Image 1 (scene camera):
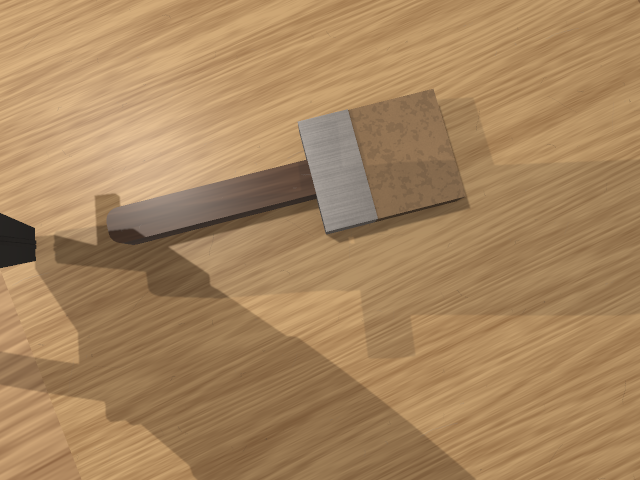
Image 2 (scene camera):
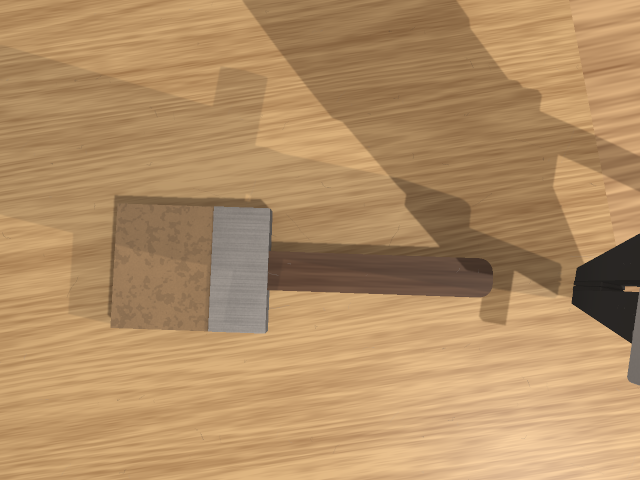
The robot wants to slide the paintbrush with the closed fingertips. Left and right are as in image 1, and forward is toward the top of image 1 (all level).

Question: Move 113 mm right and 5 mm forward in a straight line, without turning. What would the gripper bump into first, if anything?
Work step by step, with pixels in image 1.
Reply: Path of the gripper's tip: (26, 245) to (251, 235)
Height above the table: 7 mm to 7 mm
After 39 mm, a finger hits the paintbrush at (106, 222).
Answer: The paintbrush
